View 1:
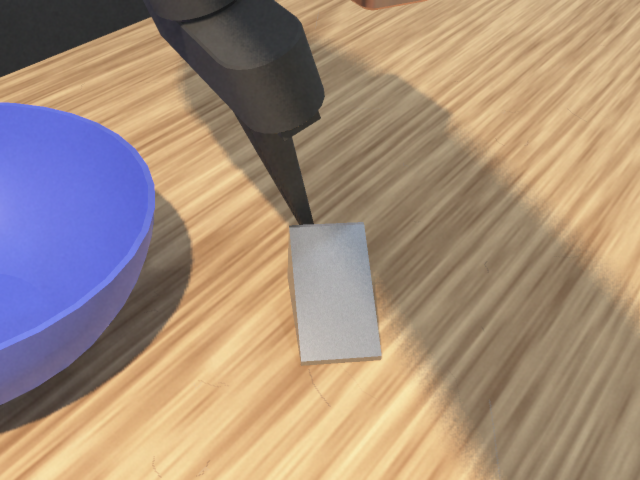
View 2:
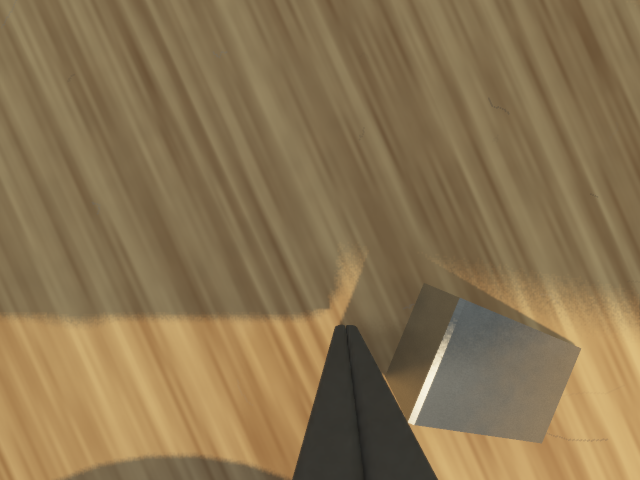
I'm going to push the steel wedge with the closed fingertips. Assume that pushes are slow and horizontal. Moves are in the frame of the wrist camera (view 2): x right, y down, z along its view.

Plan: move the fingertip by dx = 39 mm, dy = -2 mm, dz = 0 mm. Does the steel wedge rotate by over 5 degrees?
Yes.

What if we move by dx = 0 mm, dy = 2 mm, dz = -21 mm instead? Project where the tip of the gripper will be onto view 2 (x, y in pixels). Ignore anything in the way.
[350, 355]

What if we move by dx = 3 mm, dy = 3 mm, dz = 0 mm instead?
[352, 339]

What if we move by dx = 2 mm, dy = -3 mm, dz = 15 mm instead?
[347, 312]

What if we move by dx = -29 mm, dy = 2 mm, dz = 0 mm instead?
[260, 335]

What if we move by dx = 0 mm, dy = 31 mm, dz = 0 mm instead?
[344, 418]

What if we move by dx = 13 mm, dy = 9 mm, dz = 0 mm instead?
[383, 355]

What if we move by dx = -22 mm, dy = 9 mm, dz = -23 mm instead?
[274, 380]
